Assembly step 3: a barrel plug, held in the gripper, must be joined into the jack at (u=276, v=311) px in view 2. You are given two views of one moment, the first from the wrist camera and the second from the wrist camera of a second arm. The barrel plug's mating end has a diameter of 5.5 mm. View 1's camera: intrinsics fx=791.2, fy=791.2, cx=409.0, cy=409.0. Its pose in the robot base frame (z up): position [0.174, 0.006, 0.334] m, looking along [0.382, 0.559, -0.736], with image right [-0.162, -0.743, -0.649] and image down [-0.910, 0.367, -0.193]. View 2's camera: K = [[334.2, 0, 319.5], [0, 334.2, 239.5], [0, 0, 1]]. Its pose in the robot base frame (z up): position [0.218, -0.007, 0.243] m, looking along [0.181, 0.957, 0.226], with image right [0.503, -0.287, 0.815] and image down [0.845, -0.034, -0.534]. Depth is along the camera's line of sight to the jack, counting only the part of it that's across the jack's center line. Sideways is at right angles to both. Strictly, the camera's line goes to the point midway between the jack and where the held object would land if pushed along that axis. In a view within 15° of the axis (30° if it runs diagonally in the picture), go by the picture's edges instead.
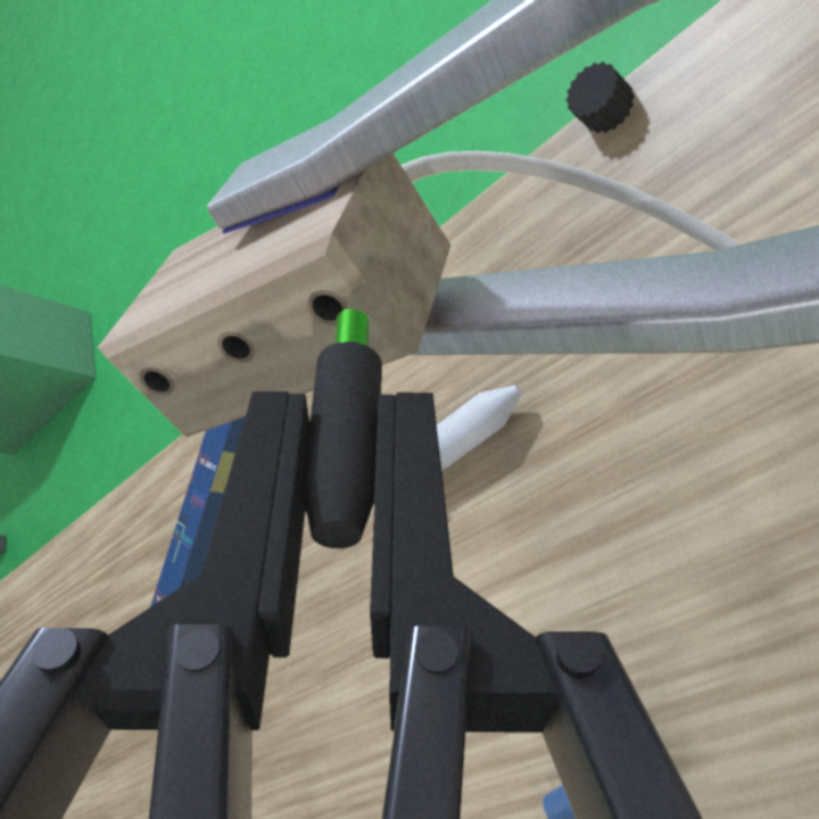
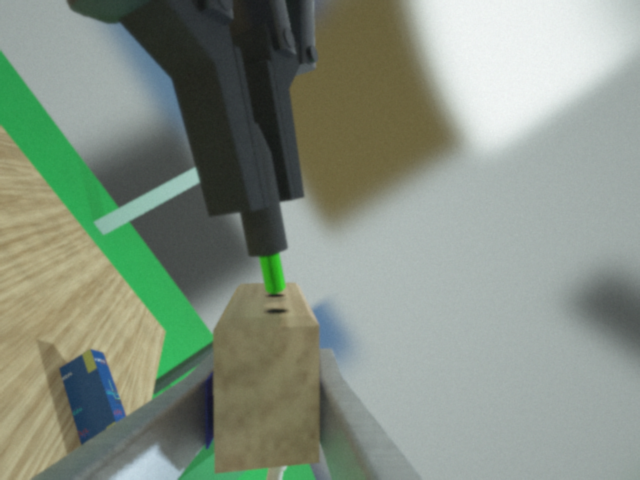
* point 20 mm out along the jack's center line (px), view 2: [276, 242]
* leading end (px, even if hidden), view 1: [353, 318]
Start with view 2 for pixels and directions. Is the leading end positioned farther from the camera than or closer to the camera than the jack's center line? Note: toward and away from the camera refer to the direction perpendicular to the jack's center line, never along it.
closer
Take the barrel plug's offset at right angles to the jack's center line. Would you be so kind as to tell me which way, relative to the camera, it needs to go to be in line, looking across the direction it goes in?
Away from the camera
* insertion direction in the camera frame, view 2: [0.00, 1.00, 0.04]
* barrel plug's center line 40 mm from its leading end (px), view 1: [337, 519]
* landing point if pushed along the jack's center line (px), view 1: [364, 293]
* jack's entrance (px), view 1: [327, 307]
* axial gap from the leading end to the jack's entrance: 7.3 mm
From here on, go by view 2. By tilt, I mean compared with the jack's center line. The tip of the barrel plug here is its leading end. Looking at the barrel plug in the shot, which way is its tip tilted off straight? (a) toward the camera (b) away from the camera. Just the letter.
b
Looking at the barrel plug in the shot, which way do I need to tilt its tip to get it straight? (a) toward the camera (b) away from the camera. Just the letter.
a
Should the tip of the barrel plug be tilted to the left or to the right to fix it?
The tip should be tilted to the left.
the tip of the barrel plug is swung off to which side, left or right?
right
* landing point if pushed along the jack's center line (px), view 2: [276, 318]
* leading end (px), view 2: [276, 291]
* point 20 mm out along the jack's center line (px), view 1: [293, 380]
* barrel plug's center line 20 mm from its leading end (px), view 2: [261, 217]
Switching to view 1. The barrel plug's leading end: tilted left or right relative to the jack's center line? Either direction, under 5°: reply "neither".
left
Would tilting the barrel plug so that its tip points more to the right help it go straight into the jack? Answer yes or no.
yes
